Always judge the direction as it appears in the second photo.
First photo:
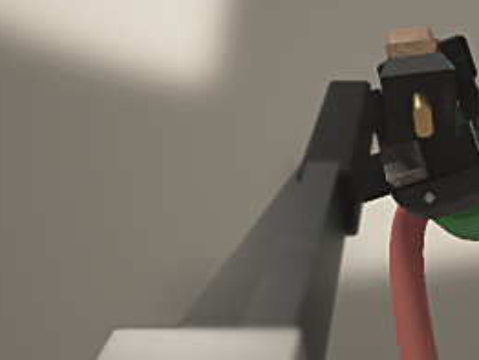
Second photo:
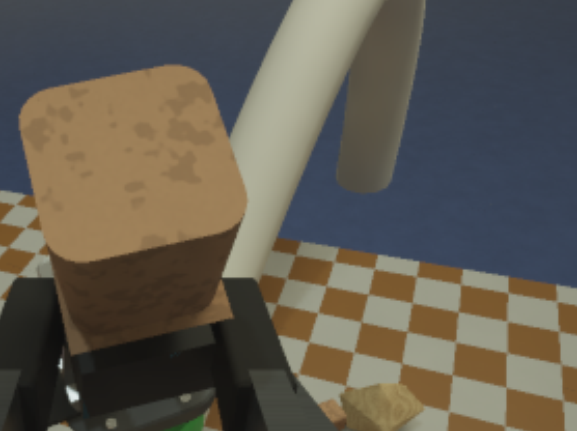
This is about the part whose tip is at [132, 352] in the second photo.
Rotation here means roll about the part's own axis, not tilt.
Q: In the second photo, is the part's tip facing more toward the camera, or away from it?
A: Away
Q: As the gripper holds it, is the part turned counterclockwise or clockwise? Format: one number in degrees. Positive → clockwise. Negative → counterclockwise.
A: -14
